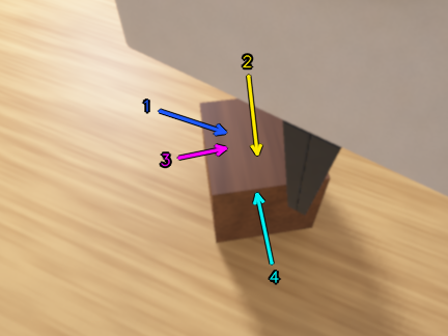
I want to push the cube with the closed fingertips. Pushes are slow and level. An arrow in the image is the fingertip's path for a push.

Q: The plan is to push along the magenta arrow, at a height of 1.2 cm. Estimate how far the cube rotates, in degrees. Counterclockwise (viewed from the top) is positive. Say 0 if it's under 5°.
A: -25

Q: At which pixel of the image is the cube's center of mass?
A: [258, 167]

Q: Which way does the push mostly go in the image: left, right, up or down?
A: right

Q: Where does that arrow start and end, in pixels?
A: From [179, 157] to [225, 148]
